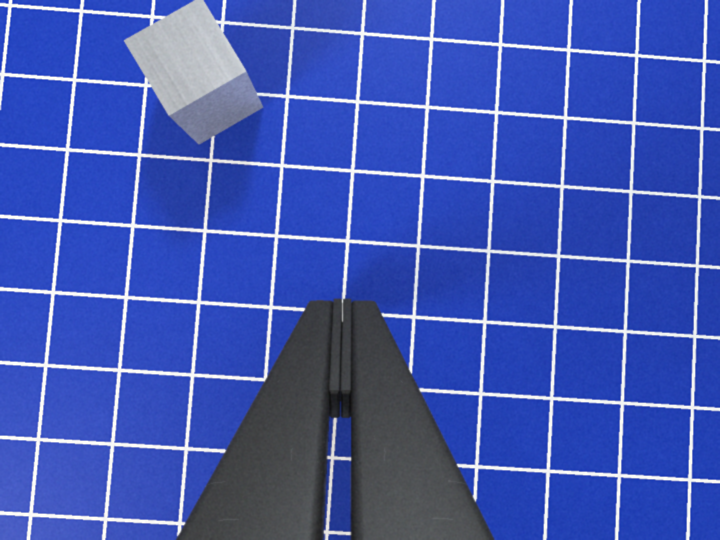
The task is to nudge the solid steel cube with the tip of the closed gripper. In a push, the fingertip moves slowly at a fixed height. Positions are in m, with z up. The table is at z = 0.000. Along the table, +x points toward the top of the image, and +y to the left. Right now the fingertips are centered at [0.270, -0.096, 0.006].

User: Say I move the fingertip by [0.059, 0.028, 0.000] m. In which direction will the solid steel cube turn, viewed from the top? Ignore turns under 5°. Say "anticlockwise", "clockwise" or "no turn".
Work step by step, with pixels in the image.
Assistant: The push goes from [342, 311] to [240, 94].
In the image, it goes mostly up.
The center of mass is at [199, 76]. Projected to the push's height, it's at [205, 84].
The push's line passes right of the center of mass.
Pushing up, right of the center of mass, turns it counterclockwise.
Answer: anticlockwise

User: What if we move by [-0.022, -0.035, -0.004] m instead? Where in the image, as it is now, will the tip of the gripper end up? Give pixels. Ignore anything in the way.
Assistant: [469, 389]

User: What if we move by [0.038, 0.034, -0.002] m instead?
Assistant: [219, 173]
